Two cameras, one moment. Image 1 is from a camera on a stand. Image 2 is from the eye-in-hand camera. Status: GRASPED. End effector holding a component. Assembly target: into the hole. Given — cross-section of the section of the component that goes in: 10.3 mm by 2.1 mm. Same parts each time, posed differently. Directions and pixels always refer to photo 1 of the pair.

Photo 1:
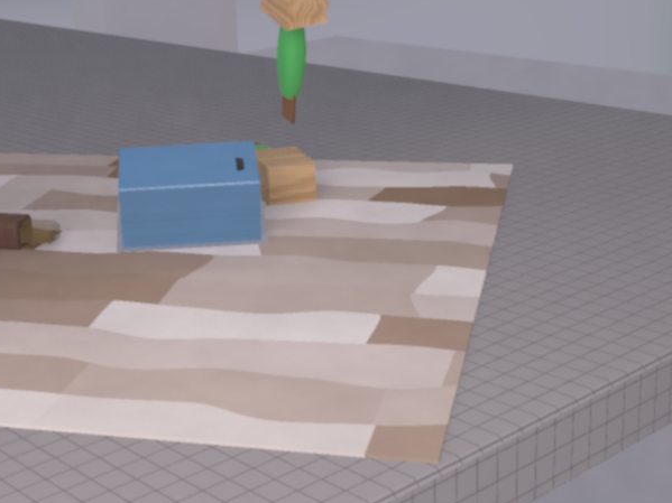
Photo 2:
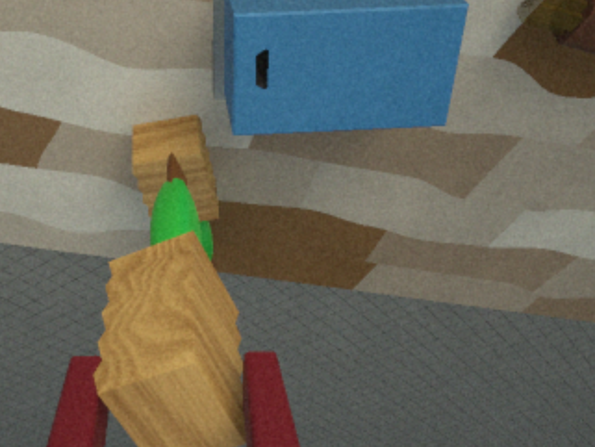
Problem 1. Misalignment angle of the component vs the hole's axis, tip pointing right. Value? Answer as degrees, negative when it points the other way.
-2
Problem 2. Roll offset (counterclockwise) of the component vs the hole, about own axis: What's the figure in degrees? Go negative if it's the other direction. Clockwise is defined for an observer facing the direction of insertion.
23
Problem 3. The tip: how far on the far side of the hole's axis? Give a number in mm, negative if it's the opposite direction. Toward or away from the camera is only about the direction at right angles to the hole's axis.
26.9

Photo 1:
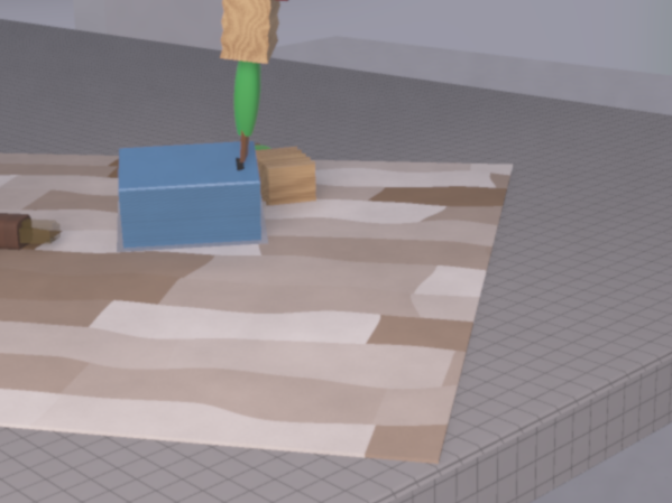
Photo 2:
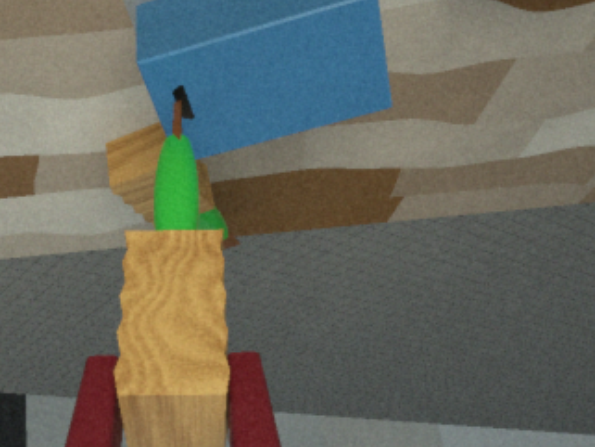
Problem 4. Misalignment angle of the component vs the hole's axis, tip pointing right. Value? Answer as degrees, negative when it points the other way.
-4
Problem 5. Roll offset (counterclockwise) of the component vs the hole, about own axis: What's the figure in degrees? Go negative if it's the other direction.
-15
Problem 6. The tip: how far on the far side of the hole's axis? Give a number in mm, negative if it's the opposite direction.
1.5

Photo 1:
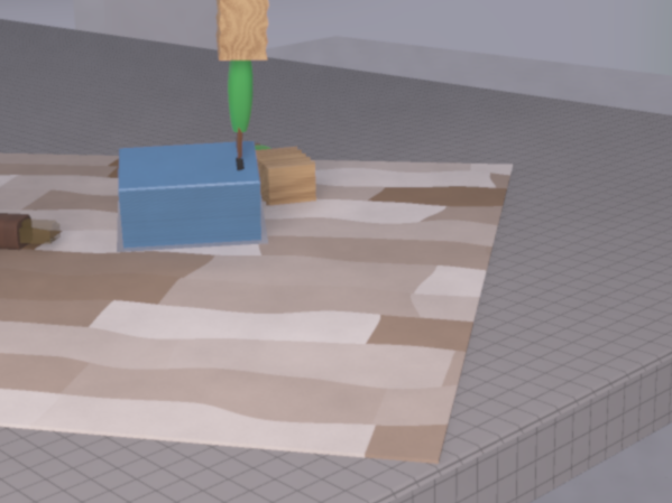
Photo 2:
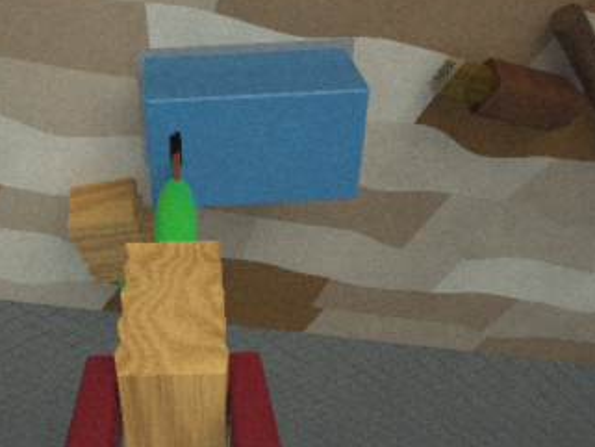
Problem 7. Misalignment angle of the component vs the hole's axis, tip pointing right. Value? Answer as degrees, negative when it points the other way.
-2
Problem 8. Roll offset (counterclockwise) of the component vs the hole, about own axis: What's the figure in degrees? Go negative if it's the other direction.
0
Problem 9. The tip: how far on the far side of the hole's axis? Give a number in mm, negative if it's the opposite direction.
3.4

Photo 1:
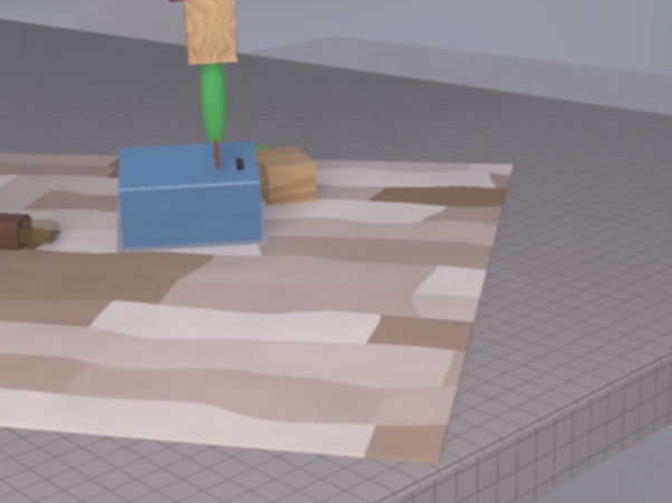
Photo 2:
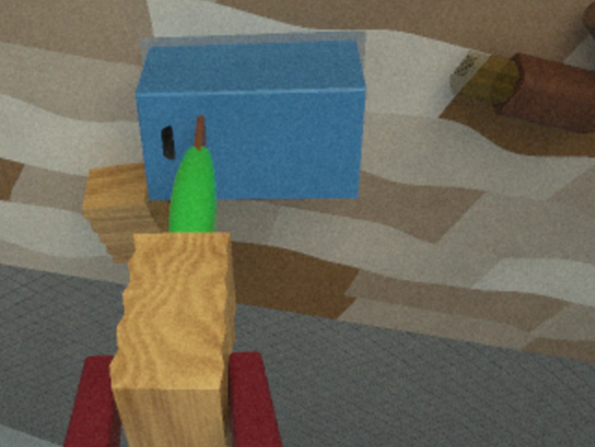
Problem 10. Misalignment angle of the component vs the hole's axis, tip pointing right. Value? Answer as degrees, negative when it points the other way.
1
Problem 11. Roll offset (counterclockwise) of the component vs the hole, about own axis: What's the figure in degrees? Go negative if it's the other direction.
1
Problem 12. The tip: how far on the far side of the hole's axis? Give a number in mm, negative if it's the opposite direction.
-7.6
